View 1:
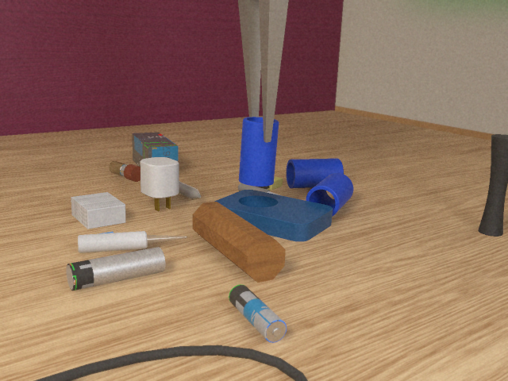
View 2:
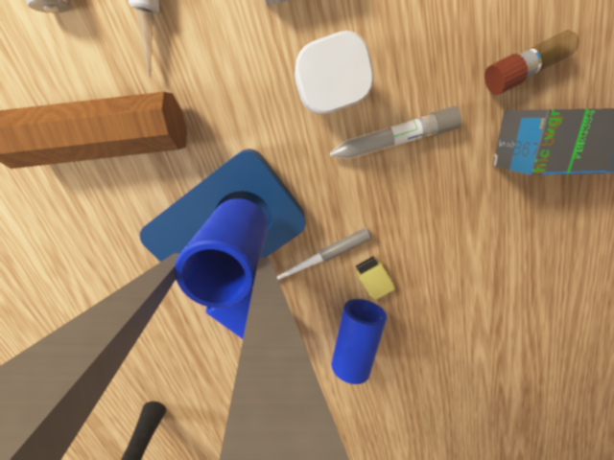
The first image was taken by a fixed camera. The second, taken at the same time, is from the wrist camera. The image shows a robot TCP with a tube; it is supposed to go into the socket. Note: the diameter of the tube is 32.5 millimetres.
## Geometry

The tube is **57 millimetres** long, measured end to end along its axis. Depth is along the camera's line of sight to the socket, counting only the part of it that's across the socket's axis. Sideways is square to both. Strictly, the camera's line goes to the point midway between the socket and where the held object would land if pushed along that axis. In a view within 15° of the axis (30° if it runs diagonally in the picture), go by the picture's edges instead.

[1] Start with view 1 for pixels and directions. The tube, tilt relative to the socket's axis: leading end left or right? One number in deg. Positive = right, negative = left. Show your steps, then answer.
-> Leading end at (256, 181)
50 mm back along its center line: (260, 127)
If it were straight, that would be at (258, 127)
The difference has a component of 2.0 px right
At about 1.11 px/mm, that's 2.0 / 1.11 = 1.8 mm
Its tail end leans asin(1.8 / 50) = 2° that way, so its leading end points left
Answer: -2
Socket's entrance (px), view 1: (258, 201)
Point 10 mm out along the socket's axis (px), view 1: (258, 191)
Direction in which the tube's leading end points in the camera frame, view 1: [-0.07, 0.95, 0.30]
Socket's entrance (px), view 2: (243, 218)
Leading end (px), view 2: (240, 225)
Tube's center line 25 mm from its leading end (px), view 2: (231, 243)
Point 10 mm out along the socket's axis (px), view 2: (241, 223)
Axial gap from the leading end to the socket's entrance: 19.4 mm
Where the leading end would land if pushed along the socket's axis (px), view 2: (245, 214)
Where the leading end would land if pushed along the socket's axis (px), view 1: (255, 201)
